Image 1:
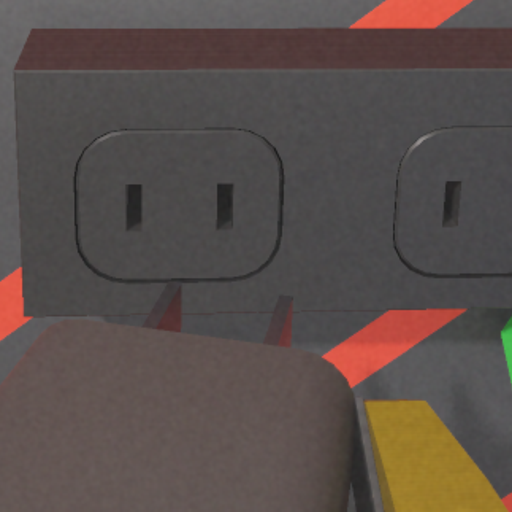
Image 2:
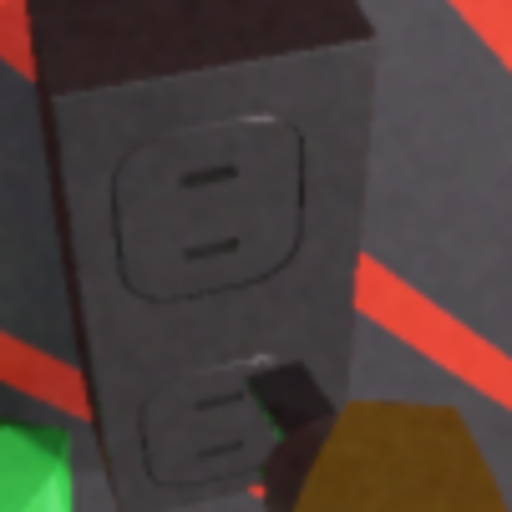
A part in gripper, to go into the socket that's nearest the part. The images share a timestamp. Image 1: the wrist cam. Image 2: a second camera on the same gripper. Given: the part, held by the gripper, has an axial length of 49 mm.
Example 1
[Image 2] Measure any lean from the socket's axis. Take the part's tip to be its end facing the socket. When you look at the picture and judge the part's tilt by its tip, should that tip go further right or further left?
The tip should go further right.
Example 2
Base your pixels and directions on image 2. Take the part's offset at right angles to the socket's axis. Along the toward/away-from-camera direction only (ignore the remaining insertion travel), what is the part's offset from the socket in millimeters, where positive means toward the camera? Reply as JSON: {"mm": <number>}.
{"mm": -4.8}
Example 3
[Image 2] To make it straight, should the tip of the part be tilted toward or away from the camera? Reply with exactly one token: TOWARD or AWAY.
TOWARD
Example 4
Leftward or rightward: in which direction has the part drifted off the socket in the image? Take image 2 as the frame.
Leftward
